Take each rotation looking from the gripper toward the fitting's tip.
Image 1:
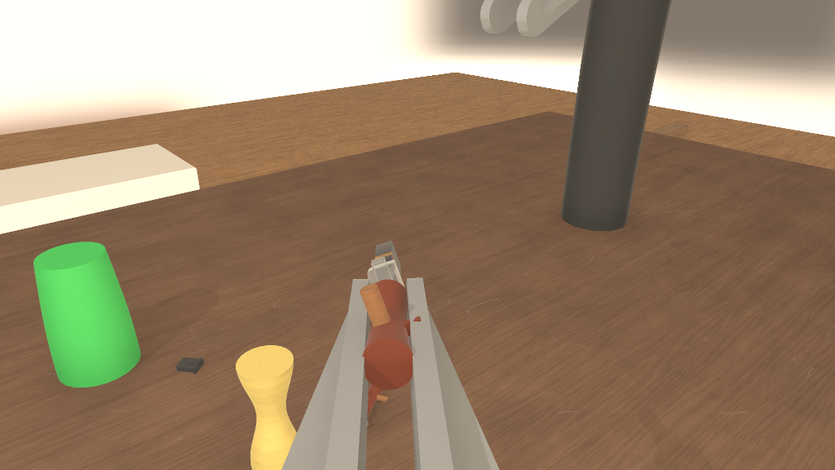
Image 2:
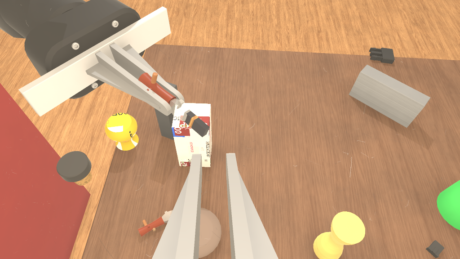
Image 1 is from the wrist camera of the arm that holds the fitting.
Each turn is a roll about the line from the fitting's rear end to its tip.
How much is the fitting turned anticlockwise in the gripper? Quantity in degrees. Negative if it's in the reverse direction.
19

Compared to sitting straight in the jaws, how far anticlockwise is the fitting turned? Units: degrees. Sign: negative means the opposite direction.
19
